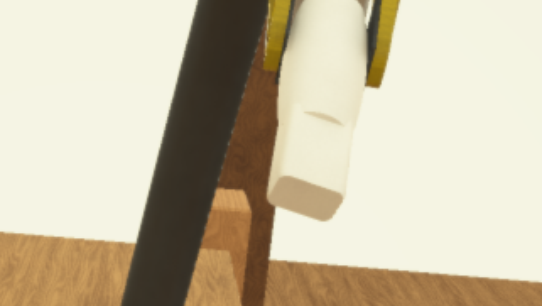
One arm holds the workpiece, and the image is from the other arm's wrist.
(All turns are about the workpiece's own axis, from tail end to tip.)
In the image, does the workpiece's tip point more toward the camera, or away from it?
toward

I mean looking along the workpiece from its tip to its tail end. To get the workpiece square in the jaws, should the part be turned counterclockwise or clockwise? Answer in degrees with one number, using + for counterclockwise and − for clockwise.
12

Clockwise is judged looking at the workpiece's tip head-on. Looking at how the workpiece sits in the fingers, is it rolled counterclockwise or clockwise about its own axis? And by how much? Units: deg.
12 degrees clockwise
